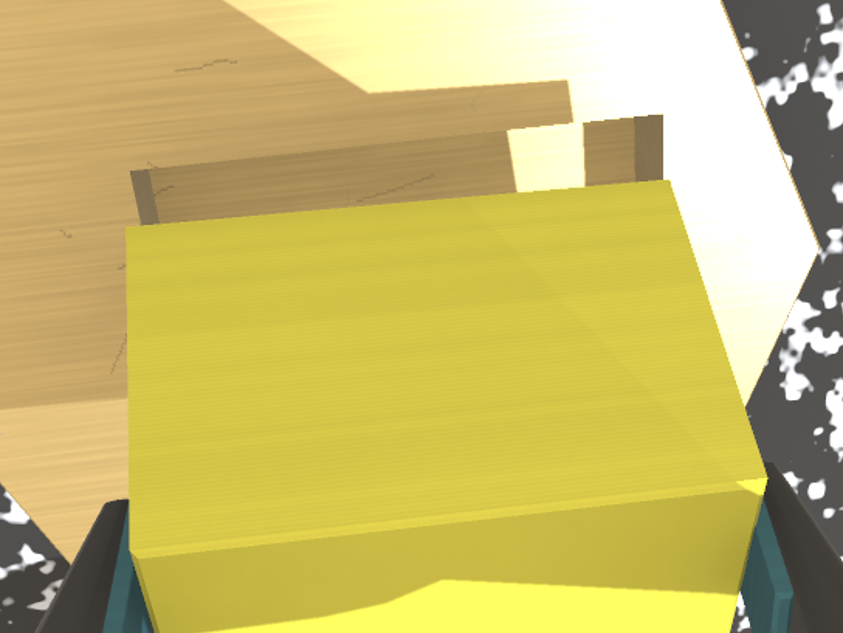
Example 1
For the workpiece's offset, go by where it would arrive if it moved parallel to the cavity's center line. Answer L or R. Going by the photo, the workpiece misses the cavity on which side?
L

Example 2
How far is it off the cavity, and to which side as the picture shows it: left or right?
1.4 mm to the left

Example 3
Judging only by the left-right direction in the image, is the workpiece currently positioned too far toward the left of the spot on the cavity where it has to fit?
Yes

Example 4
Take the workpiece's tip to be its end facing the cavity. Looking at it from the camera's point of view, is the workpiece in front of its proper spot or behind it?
front

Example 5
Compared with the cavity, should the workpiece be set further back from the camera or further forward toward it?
Further back

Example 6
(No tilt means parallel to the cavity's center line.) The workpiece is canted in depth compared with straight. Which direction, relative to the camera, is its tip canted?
Toward the camera

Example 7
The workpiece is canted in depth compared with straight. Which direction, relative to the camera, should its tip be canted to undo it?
Away from the camera

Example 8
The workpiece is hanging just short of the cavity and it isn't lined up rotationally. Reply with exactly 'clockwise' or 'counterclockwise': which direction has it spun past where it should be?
clockwise

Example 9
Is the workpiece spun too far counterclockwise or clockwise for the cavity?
Clockwise

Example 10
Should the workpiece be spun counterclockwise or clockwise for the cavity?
Counterclockwise
